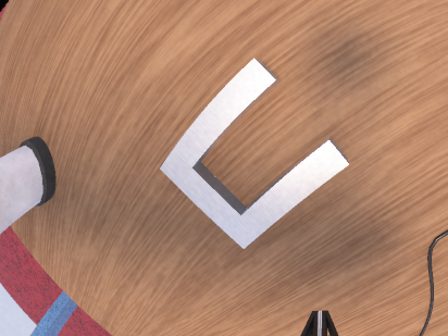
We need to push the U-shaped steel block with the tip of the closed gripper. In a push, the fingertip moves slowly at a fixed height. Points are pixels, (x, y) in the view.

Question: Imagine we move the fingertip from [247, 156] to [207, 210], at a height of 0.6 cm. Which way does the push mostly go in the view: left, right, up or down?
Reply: down

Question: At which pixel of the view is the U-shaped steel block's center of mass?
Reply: [239, 167]

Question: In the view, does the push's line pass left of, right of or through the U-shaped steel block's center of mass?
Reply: Through it

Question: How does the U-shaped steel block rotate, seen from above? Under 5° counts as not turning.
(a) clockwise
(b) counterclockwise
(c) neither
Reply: c
